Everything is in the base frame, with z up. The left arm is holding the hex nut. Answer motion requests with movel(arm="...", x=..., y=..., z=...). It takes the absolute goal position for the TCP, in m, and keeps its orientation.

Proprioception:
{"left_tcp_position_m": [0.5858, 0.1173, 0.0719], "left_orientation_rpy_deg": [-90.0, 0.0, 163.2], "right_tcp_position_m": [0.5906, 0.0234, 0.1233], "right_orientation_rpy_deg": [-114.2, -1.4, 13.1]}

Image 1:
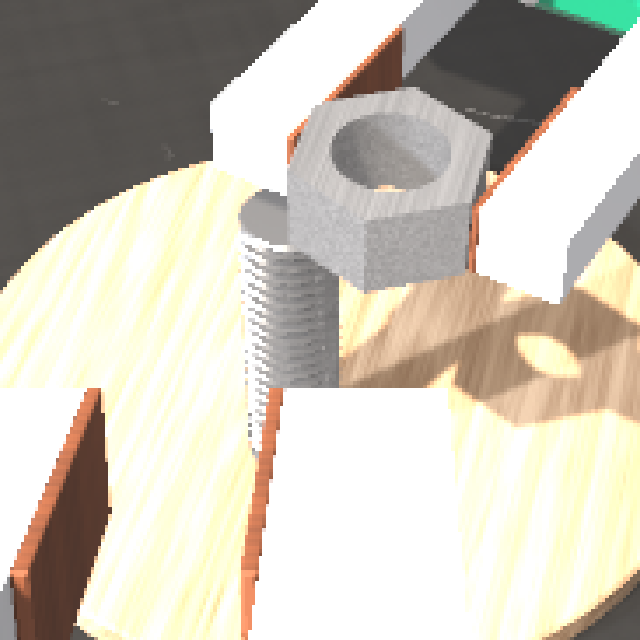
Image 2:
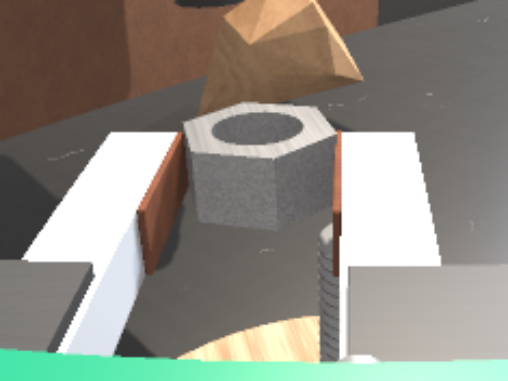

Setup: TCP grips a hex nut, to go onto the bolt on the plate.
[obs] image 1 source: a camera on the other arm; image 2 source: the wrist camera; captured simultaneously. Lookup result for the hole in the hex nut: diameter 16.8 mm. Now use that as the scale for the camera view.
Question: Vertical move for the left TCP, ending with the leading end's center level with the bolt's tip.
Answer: movel(arm="left", x=0.5858, y=0.1173, z=0.0644)
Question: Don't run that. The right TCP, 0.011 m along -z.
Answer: movel(arm="right", x=0.5906, y=0.0234, z=0.1123)
